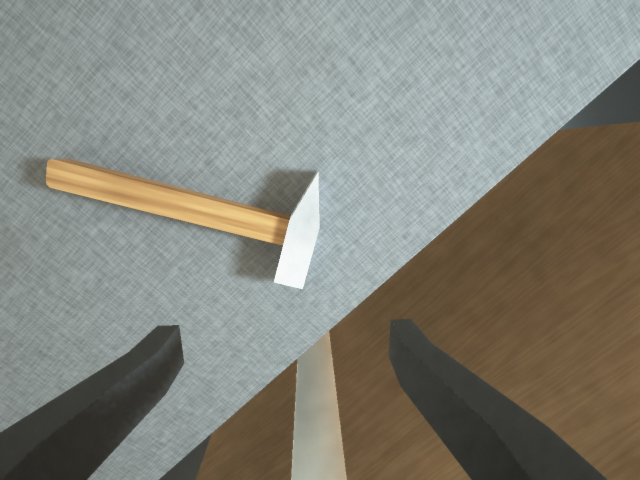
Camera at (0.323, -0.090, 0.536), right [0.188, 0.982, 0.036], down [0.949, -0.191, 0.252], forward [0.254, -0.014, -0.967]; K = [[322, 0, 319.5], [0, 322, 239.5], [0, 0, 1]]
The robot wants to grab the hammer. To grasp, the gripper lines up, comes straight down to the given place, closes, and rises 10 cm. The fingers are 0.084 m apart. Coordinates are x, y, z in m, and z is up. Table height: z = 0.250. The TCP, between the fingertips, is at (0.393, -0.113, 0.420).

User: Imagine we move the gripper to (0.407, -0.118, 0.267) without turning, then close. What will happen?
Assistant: It's held firmly, and lifts cleanly.

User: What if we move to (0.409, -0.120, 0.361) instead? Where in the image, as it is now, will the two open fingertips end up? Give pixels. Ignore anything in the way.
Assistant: (215, 314) and (357, 310)

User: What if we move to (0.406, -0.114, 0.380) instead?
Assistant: (215, 323) and (373, 319)
